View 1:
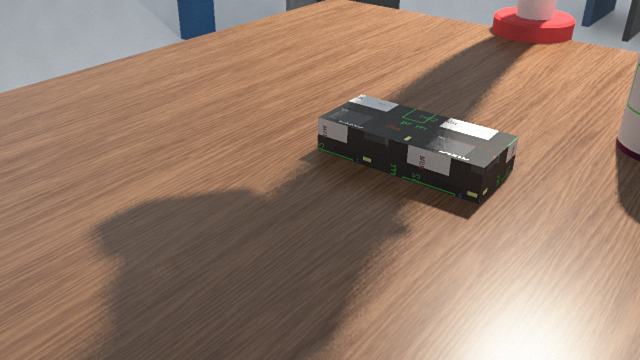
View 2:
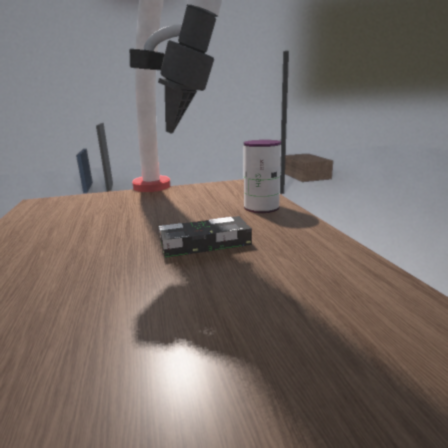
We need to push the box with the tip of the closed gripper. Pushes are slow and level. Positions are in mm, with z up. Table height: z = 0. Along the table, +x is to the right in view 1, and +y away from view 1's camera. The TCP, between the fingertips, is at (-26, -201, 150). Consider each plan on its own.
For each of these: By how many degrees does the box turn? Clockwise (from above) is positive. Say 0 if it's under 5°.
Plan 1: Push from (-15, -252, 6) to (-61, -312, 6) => 55
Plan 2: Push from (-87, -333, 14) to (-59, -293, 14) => 0
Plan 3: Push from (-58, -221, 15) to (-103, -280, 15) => -46
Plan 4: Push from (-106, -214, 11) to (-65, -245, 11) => 14
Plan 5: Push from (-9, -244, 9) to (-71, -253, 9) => -25
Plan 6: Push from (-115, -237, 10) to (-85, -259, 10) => 0
